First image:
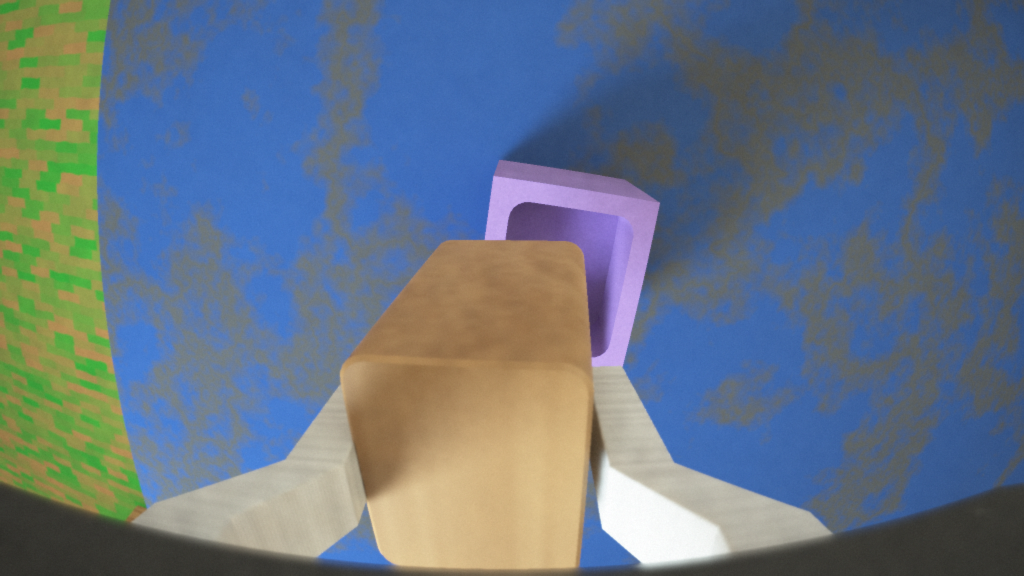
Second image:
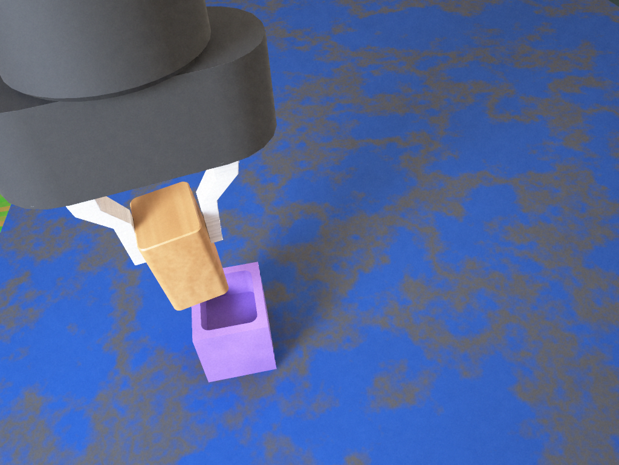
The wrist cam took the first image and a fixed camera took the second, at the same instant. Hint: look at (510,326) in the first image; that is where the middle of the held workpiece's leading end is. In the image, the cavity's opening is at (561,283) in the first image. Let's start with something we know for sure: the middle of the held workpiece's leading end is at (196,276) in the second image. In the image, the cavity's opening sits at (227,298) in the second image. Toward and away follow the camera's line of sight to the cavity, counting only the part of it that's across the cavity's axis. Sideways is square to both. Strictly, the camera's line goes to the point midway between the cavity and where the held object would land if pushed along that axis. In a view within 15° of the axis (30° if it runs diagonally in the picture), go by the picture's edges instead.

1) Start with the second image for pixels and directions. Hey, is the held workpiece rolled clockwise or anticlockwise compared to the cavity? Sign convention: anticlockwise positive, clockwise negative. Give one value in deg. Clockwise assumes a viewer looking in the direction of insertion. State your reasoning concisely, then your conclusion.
Across its leading end, its midline runs from (170,285) to (221,267)
Matched to the cavity, that would run from (170,282) to (221,270)
So it's rolled about 9° anticlockwise
Final answer: 9

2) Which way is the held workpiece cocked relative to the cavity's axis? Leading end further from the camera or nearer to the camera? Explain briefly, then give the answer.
If it were straight, the held workpiece would be seen about 43° from end-on
It's seen about 42° from end-on
Its rear end leans 43 - 42 = 1° nearer to the camera, so its leading end points further from the camera
Final answer: Further

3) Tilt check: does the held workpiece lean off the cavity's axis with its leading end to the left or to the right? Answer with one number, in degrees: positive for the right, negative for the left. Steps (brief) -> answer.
Leading end at (196,276)
50 mm back along its center line: (164,214)
If it were straight, that would be at (173,209)
The difference has a component of 10.4 px to the left
At about 2.14 px/mm, that's 10.4 / 2.14 = 4.9 mm
Its rear end leans asin(4.9 / 50) = 6° that way, so its leading end points to the right
Final answer: 6
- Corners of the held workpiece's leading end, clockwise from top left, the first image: (437,241), (581,243), (575,401), (449,396)
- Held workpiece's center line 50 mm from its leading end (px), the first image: (469,485)
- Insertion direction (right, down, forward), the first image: [0.00, -0.32, 0.95]
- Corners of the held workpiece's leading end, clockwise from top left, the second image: (165,262), (213,244), (229,291), (176,311)
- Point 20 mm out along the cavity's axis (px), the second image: (221,277)
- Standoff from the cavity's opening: 26.9 mm
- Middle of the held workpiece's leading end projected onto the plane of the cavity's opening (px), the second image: (205,306)
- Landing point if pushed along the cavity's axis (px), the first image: (511,285)
